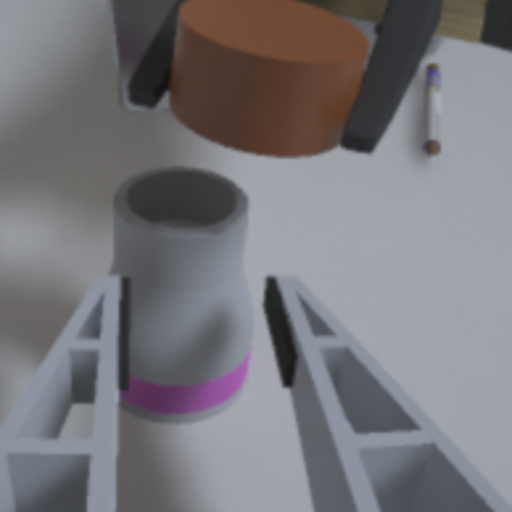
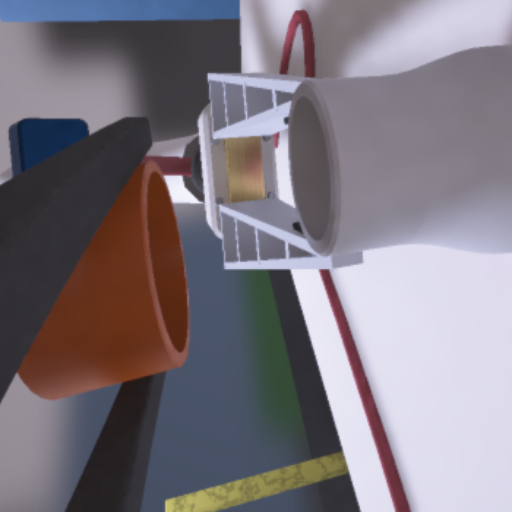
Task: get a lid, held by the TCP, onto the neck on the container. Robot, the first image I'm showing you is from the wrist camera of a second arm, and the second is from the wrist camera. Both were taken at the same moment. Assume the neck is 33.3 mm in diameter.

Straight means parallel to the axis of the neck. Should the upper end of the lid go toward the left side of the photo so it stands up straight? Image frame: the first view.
Yes
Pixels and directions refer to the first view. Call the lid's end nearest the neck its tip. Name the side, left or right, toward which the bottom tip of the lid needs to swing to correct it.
right
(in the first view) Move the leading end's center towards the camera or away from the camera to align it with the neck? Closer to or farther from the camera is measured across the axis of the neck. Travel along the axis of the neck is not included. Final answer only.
Away
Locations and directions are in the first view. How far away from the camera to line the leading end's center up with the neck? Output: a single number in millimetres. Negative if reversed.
7.1
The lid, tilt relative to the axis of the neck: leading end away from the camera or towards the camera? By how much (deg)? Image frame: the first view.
Away, 2 degrees
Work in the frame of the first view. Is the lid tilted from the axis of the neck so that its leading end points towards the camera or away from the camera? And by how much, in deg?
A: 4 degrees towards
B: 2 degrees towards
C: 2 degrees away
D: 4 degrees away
C
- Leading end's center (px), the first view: (258, 112)
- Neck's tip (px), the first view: (181, 197)
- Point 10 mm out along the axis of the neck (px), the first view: (183, 161)
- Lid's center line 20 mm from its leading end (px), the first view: (274, 26)
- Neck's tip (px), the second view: (306, 168)
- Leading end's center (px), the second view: (170, 257)
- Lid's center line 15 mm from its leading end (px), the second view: (90, 274)
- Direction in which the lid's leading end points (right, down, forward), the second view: [0.97, -0.17, 0.18]
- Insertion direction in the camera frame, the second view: [0.97, -0.09, 0.22]
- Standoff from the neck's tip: 27.3 mm
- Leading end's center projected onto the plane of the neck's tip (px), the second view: (302, 238)
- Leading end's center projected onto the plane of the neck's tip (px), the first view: (248, 218)
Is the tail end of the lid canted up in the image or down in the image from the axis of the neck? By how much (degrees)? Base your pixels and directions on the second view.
Down, 4 degrees
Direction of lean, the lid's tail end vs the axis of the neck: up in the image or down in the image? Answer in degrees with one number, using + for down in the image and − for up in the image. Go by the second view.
4
